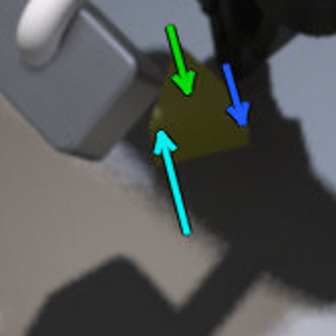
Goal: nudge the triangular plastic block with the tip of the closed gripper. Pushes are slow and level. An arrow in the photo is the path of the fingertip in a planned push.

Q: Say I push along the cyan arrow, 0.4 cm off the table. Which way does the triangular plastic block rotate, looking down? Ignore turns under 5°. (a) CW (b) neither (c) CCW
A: a
